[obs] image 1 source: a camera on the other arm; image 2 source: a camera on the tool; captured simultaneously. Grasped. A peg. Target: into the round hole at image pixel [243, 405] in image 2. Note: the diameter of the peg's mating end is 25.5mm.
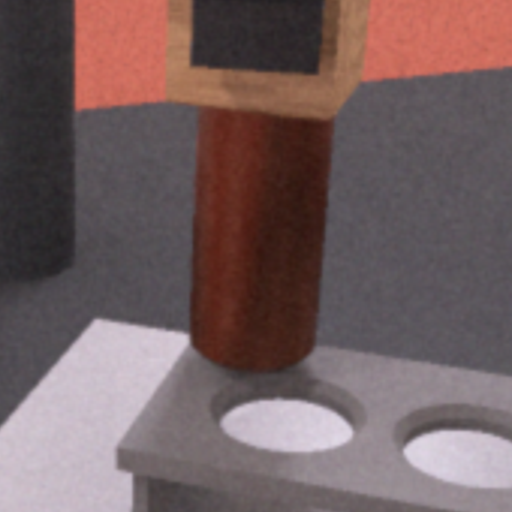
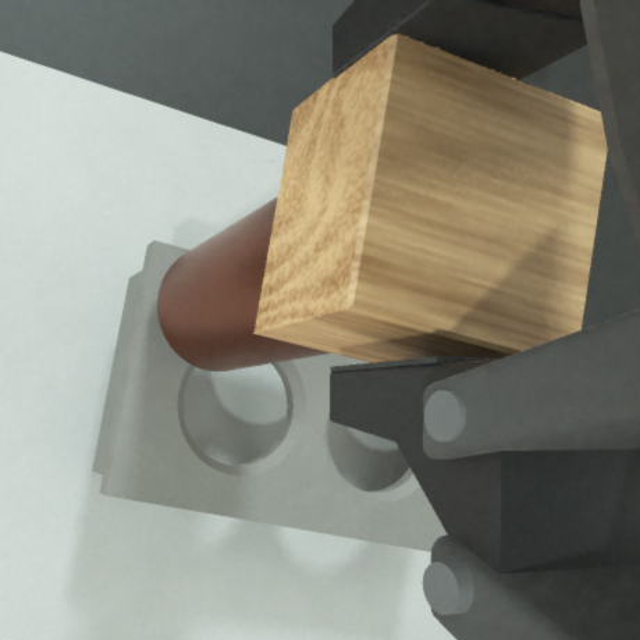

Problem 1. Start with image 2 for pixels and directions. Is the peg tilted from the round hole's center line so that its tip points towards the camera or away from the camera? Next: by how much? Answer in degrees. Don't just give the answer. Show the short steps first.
Tip at (212, 310)
50 mm back along its center line: (359, 255)
If it were straight, that would be at (358, 263)
The difference has a component of 1.8 px away from the camera
At about 6.27 px/mm, that's 1.8 / 6.27 = 0.3 mm
Its rear end leans asin(0.3 / 50) = 0° that way
=> 0°

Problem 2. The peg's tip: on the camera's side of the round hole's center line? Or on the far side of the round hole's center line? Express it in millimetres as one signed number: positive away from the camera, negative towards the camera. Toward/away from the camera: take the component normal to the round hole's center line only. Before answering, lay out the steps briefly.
Image 2: tip at (212, 310), round hole at (243, 405)
Image 1: tip at (251, 349), round hole at (287, 410)
Let g be the gap along the axis, d the offset away from image 2's camera, and s the offset downward in image 2
s ≈ -20.5 mm
In image 2 it looks -6.0 mm out along the axis: 0.44 g + 0.89 d + 0.13 s = -6.0
In image 1 it looks 11.8 mm out along the axis: 0.87 g + 0.08 d - 0.48 s = 11.8
Solving: g = 2.7 mm, d = -5.1 mm
=> -5.1

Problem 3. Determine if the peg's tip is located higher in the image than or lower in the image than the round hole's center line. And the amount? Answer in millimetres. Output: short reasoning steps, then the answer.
Tip at (212, 310), round hole at (243, 405)
Gap along the axis ≈ 2.7 mm
Pushed straight in, it lands at (207, 311)
Its miss has a component of 98.3 px up in the image
Scale that way ≈ 4.79 px/mm
Offset = 98.3 / 4.79 = 20.5 mm
=> 20.5 mm higher

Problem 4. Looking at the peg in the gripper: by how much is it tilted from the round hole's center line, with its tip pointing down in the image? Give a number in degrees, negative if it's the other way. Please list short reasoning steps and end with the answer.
Tip at (212, 310)
50 mm back along its center line: (359, 255)
If it were straight, that would be at (358, 263)
The difference has a component of 8.1 px up in the image
At about 7.28 px/mm, that's 8.1 / 7.28 = 1.1 mm
Its rear end leans asin(1.1 / 50) = 1° that way, so its tip points down in the image
=> 1
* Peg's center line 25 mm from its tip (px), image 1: (258, 232)
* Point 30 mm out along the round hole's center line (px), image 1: (298, 264)
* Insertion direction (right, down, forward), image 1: [-0.03, 0.89, 0.46]
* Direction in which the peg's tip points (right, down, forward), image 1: [-0.03, 0.90, 0.44]
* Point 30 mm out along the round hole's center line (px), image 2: (321, 404)
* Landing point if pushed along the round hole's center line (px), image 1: (250, 360)
